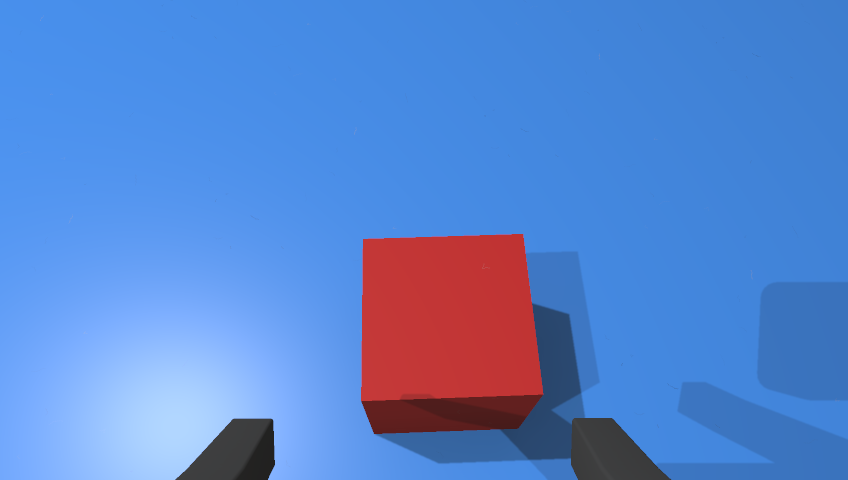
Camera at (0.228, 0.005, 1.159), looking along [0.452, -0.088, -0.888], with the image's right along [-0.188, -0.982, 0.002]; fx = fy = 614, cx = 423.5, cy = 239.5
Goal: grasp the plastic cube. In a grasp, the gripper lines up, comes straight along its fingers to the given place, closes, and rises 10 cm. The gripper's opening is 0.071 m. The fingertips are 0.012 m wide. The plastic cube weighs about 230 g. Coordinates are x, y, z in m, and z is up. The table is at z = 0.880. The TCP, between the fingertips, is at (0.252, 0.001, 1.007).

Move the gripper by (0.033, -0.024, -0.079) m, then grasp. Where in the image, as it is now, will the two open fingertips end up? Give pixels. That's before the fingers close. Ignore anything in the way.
(375, 375) and (561, 375)

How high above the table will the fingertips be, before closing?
0.048 m

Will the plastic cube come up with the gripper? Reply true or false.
false
